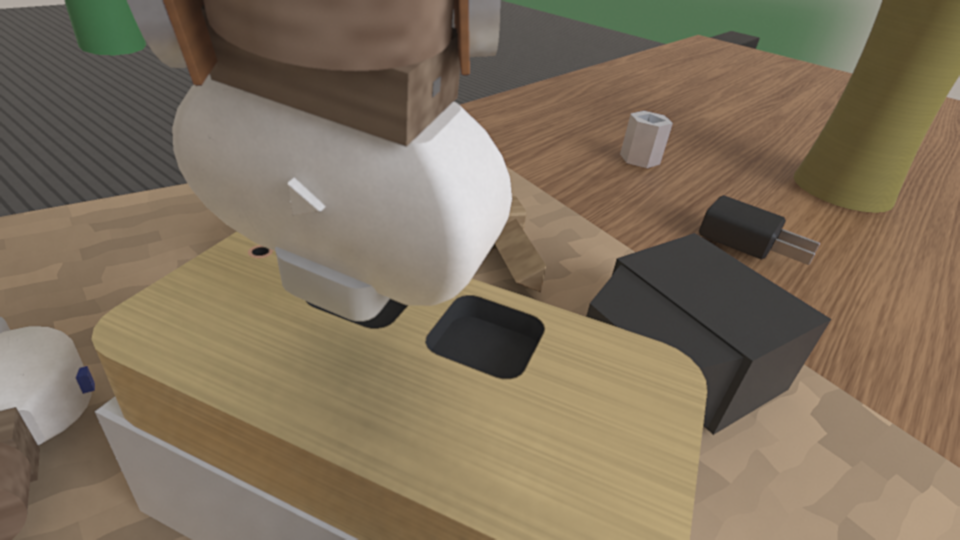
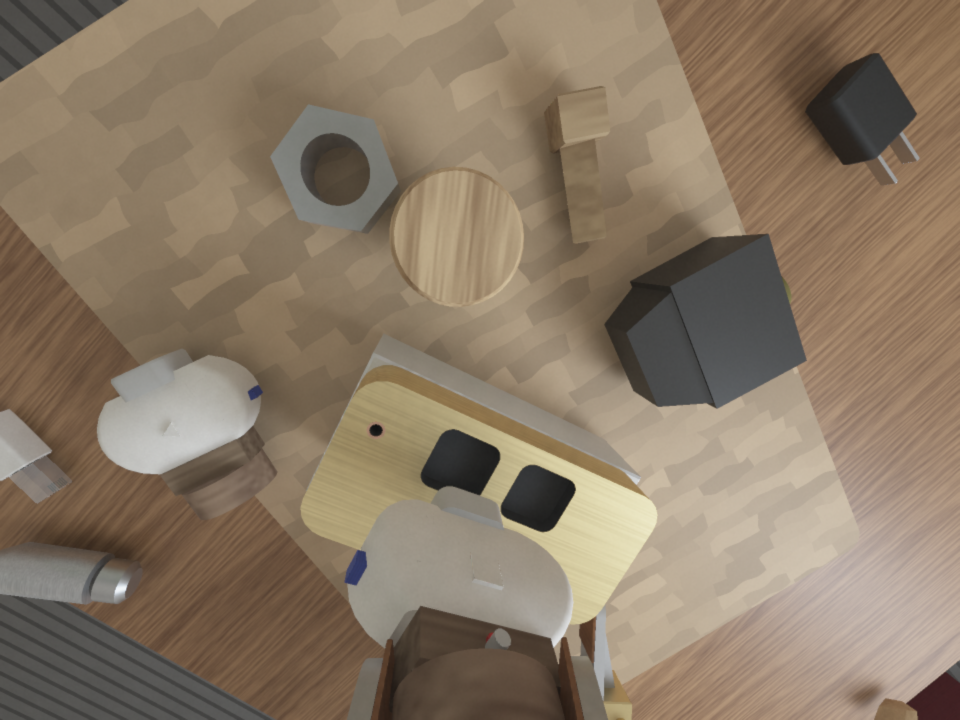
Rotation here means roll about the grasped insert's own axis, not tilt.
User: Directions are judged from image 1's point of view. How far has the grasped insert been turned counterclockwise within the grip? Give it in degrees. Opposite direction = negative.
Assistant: -28
